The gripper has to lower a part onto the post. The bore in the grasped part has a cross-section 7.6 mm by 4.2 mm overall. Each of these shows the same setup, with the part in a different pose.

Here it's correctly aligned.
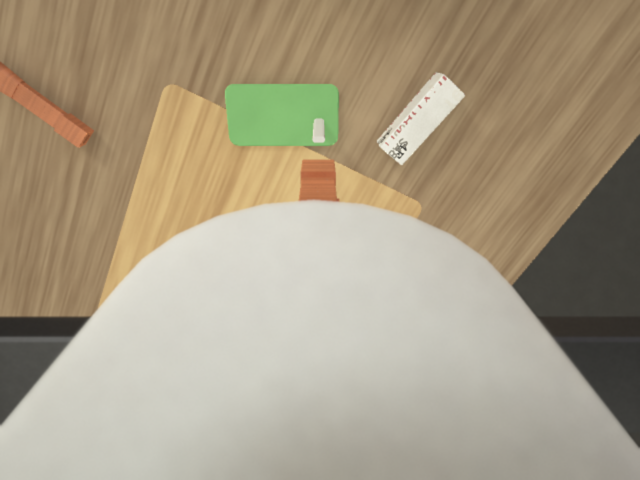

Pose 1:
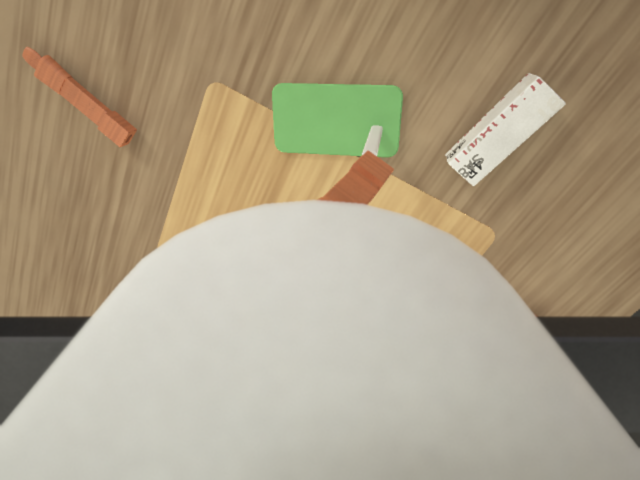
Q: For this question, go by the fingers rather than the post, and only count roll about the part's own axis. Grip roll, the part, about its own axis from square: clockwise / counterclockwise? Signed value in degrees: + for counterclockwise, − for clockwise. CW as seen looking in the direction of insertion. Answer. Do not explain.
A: -30.2

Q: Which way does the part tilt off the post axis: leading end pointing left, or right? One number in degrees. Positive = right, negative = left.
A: 10.5

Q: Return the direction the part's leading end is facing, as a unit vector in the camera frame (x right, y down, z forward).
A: [0.36, -0.44, 0.82]

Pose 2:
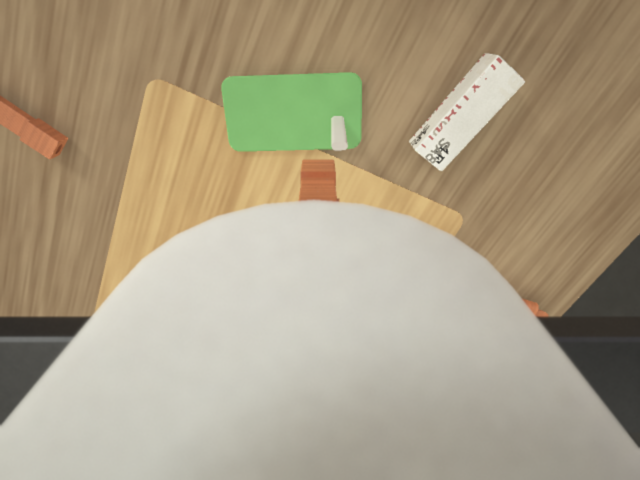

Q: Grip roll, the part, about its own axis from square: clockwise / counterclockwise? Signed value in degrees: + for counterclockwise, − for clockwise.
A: 0.0

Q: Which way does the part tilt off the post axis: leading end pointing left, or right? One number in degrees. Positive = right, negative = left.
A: -1.3

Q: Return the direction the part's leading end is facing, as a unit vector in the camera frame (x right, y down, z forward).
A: [0.00, -0.44, 0.90]

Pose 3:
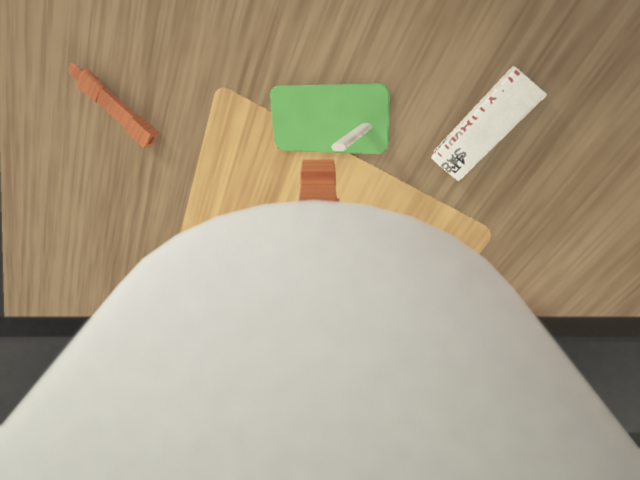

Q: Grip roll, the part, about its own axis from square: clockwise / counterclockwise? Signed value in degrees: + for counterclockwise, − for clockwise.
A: 0.0

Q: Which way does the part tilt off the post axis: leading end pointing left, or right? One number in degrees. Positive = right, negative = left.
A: -19.4

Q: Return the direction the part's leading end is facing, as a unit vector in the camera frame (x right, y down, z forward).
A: [0.00, -0.44, 0.90]

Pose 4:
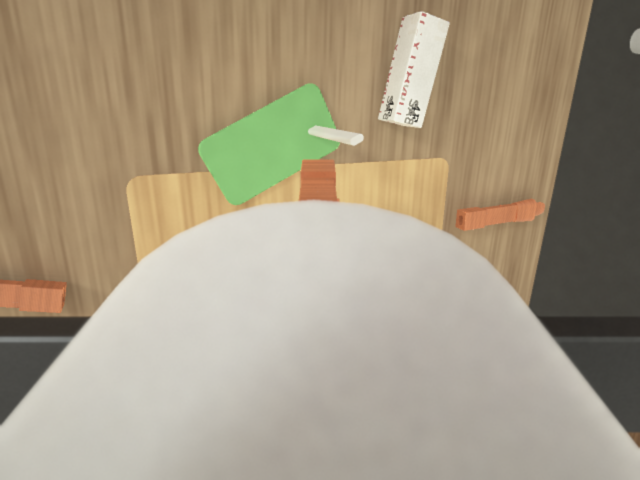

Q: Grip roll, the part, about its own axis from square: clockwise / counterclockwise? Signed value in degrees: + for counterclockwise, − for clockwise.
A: 0.0

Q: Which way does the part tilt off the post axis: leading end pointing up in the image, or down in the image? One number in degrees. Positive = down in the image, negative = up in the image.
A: -12.7

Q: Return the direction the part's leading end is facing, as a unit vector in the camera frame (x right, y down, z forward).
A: [0.00, -0.44, 0.90]
